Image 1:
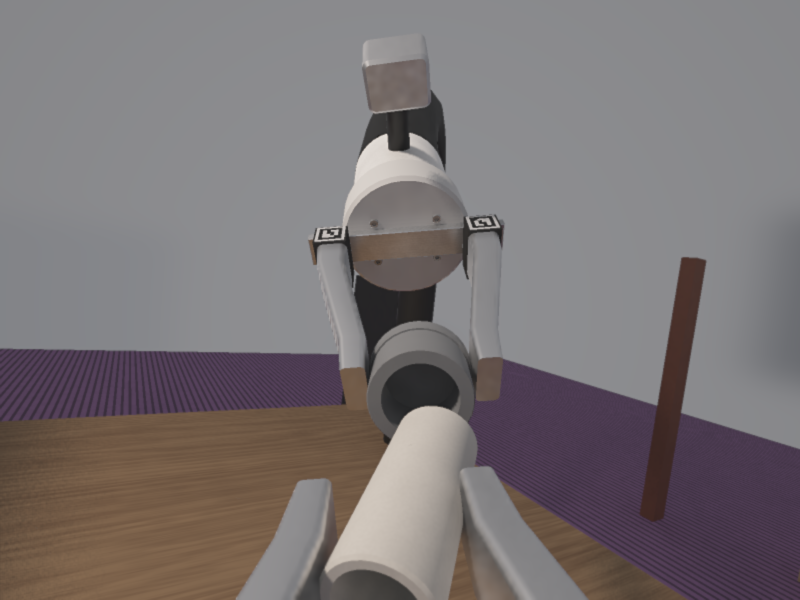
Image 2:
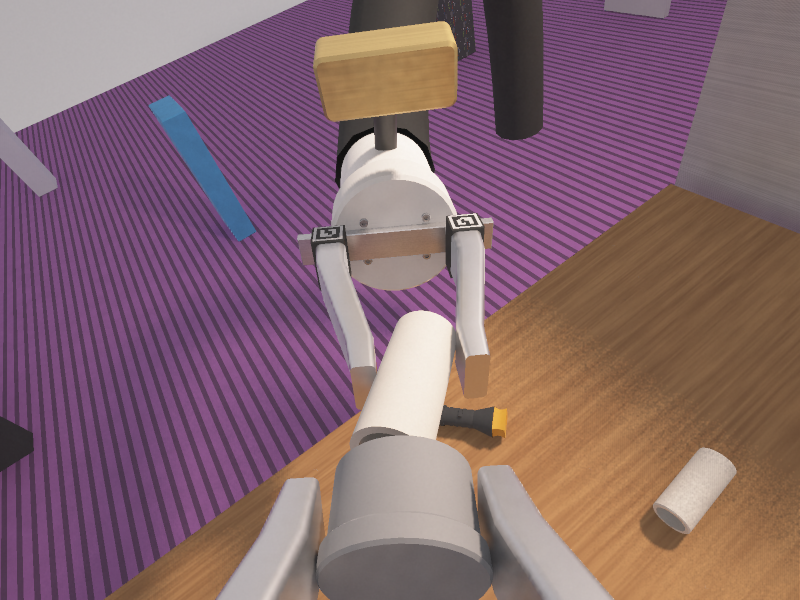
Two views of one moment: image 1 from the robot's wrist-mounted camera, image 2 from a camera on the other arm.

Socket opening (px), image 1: (420, 400)
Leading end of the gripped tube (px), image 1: (436, 442)
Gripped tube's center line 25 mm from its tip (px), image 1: (417, 495)
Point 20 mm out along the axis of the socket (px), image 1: (420, 432)
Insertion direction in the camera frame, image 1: [0.04, -0.27, 0.96]
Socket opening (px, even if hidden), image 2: (403, 477)
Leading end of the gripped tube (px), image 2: (389, 454)
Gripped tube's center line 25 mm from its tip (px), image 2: (407, 395)
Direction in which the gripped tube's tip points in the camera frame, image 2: [-0.24, 0.58, -0.78]
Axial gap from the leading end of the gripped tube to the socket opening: 13.1 mm
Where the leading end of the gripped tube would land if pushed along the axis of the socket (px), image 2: (388, 494)
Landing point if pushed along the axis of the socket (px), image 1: (434, 421)
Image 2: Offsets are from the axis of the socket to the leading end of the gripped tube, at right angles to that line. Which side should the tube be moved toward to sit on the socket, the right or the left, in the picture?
right
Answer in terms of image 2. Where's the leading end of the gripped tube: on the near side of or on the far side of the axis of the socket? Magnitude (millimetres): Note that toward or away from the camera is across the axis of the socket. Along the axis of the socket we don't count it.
8.5 mm to the far side
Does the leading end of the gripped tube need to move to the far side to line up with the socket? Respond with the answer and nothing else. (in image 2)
No
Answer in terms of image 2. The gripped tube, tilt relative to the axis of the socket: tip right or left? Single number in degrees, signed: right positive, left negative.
-14
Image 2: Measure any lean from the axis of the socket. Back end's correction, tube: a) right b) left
b
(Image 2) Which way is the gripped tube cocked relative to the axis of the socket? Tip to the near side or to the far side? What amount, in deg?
0 deg
